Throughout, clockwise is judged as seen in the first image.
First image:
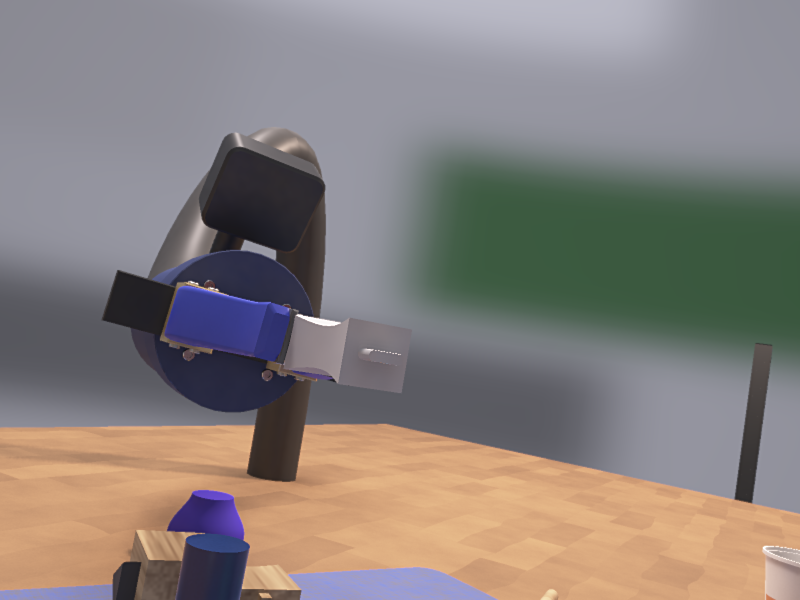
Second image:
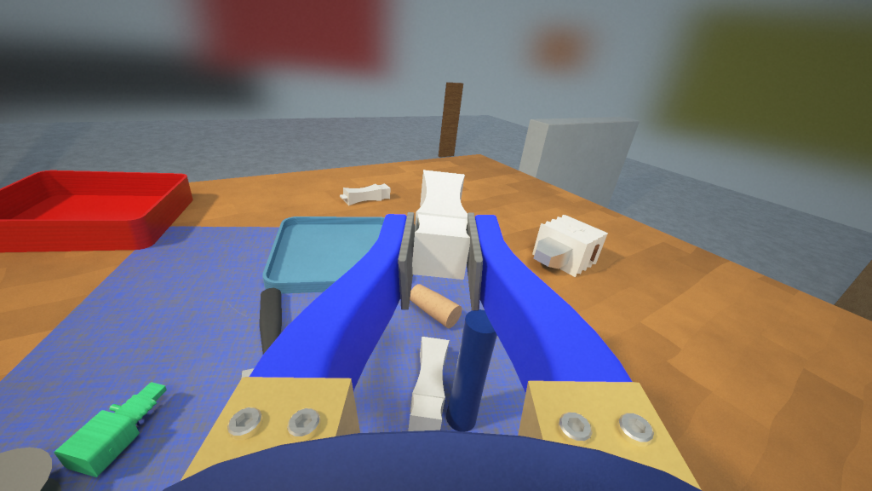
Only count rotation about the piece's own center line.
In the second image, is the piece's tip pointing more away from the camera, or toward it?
Away

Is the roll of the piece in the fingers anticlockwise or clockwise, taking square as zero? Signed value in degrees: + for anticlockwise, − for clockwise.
6
